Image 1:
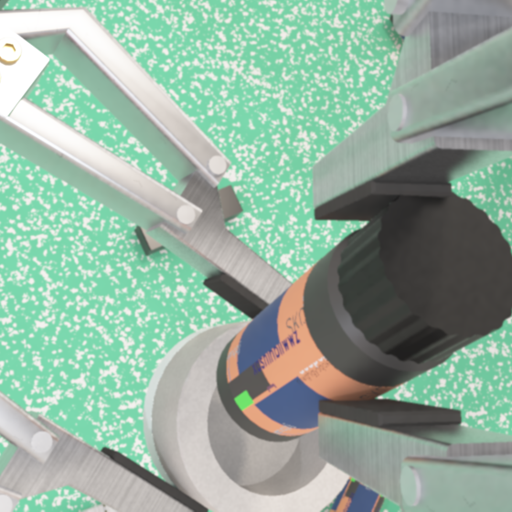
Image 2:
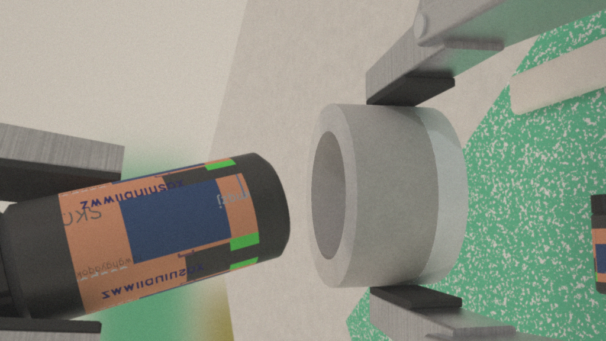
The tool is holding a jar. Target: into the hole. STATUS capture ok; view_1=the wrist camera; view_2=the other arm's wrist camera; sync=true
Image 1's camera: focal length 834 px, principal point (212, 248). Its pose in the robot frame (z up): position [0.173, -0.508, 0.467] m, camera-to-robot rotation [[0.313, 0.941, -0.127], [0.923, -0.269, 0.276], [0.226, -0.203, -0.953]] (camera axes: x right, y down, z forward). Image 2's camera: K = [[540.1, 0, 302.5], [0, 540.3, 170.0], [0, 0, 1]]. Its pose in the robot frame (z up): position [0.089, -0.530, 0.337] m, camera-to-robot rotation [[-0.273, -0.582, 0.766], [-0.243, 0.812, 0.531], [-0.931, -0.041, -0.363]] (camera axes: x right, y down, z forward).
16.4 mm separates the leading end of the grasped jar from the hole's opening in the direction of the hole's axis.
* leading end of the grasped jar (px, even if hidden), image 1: (268, 385)
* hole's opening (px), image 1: (274, 421)
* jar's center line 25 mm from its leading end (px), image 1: (322, 348)
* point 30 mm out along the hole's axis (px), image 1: (340, 430)
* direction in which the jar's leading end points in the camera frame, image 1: [-0.34, 0.41, 0.85]
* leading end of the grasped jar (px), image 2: (271, 203)
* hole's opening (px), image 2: (326, 195)
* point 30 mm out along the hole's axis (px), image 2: (208, 194)
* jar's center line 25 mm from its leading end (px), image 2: (162, 231)
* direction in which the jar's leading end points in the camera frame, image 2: [0.90, -0.21, 0.38]
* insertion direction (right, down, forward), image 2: [0.97, 0.01, 0.22]
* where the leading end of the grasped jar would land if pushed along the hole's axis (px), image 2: (340, 202)
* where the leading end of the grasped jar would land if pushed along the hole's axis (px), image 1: (237, 384)
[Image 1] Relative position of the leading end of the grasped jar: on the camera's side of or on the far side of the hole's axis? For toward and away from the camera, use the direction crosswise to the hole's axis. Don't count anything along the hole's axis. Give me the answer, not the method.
camera's side
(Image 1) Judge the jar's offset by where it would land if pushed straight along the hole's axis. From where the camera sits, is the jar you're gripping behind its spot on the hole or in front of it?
In front
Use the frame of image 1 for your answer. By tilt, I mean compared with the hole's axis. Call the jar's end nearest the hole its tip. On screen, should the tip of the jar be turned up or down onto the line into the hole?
up
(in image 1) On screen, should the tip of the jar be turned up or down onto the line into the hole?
up
